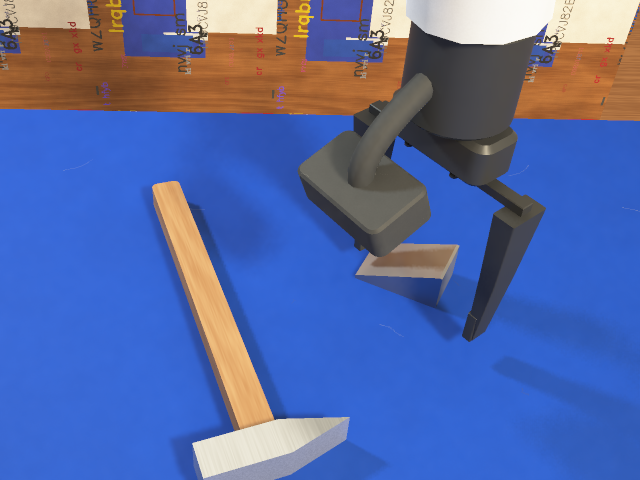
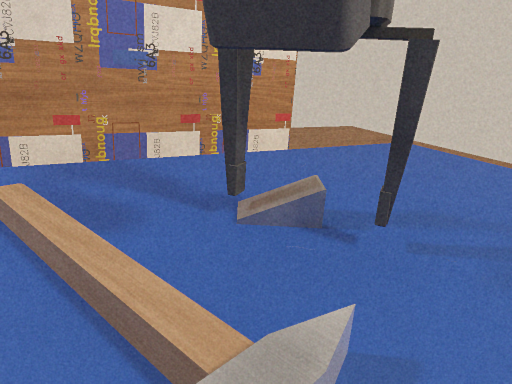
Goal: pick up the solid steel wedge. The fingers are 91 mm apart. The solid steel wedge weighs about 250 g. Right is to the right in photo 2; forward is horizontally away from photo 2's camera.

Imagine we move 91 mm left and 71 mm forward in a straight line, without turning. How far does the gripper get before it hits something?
About 36 mm
